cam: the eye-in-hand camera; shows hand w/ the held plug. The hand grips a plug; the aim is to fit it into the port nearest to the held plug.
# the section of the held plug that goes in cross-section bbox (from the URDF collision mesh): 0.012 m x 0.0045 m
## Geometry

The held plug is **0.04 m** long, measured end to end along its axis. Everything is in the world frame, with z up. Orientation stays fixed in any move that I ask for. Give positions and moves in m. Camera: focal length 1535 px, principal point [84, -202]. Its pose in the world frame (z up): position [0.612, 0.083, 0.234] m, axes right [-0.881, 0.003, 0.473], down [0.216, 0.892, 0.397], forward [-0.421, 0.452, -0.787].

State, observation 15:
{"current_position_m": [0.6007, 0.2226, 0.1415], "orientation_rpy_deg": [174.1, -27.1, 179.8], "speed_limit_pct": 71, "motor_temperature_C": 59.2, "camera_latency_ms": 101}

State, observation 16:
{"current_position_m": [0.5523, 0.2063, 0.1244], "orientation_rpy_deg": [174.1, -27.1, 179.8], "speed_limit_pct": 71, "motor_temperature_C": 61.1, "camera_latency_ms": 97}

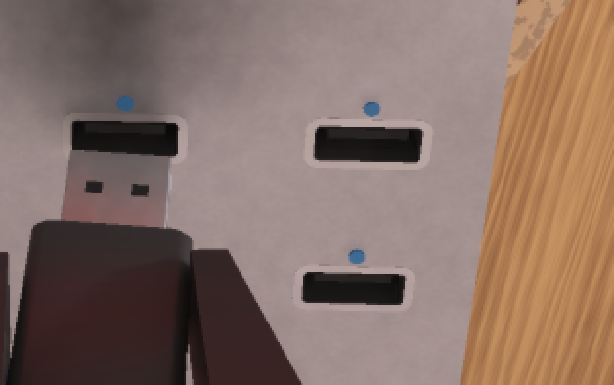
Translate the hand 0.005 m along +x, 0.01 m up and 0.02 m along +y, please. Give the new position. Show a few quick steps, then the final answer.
Now at [0.5523, 0.2063, 0.1244]
Move by [0.0050, 0.0200, 0.0100]
x: 0.5523 + 0.0050 = 0.5573
y: 0.2063 + 0.0200 = 0.2263
z: 0.1244 + 0.0100 = 0.1344
So: [0.5573, 0.2263, 0.1344]
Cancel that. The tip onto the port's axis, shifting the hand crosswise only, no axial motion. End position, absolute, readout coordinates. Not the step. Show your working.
Now at [0.5523, 0.2063, 0.1244]
Move by [-0.0004, -0.0016, 0.0002]
x: 0.5523 - 0.0004 = 0.5519
y: 0.2063 - 0.0016 = 0.2047
z: 0.1244 + 0.0002 = 0.1246
So: [0.5519, 0.2047, 0.1246]
